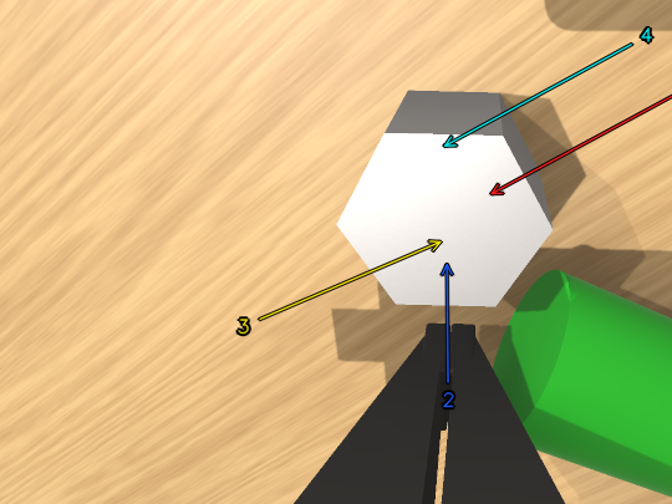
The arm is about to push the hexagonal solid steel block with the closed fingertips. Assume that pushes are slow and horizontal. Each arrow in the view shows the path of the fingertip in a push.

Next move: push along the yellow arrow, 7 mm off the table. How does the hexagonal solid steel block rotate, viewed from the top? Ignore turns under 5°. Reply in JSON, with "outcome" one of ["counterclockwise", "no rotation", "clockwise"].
{"outcome": "counterclockwise"}

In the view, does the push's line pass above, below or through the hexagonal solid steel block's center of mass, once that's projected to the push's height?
Below it

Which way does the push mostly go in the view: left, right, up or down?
right

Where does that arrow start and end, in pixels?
From [259, 319] to [440, 241]
